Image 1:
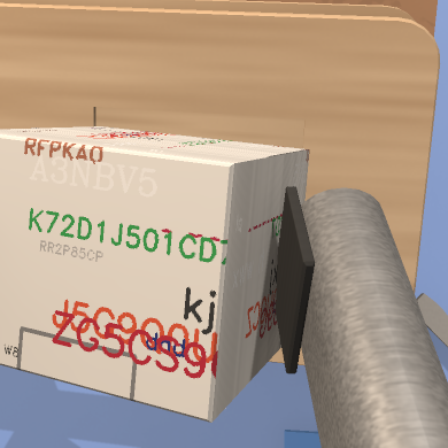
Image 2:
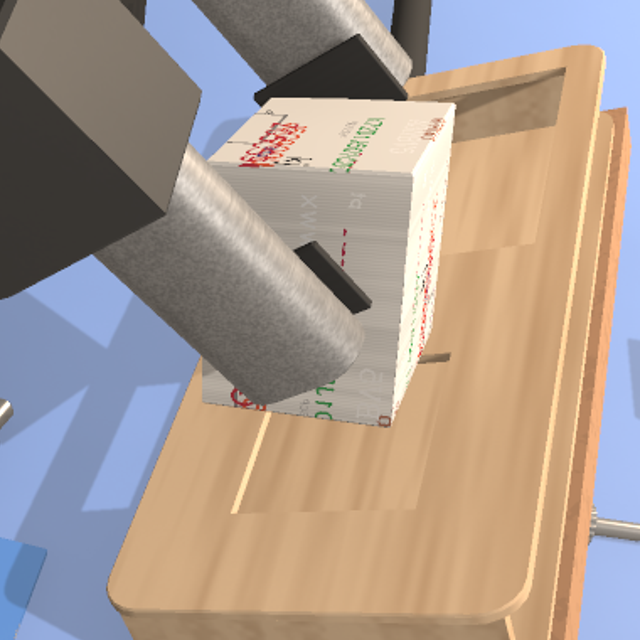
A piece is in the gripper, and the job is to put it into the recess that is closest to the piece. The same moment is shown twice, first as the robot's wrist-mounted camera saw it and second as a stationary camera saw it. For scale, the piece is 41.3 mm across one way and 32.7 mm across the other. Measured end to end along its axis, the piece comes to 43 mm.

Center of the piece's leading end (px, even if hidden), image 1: (192, 224)
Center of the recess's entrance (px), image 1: (194, 192)
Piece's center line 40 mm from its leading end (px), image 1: (89, 261)
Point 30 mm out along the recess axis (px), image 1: (175, 254)
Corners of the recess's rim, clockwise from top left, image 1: (93, 106), (305, 118), (294, 277), (94, 259)
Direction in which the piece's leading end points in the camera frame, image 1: [0.41, 0.01, 0.91]
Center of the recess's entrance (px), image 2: (342, 431)
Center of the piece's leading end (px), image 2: (321, 366)
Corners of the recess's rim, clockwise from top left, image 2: (281, 367), (451, 352), (415, 509), (230, 513)
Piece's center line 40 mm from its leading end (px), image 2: (334, 151)
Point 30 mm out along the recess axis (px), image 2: (303, 309)
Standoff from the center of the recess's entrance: 18 mm
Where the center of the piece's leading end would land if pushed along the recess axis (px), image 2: (343, 437)
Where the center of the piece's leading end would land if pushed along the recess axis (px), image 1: (202, 190)
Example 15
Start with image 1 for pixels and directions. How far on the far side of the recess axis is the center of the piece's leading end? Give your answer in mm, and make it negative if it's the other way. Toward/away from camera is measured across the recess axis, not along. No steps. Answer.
-1
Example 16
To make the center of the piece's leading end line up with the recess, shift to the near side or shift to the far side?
Far side
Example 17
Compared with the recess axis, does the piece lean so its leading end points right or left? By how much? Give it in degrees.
Right, 18°
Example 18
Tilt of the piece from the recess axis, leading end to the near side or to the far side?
Far side
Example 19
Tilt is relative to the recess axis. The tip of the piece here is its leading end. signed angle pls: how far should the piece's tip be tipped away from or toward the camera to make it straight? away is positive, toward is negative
-10°
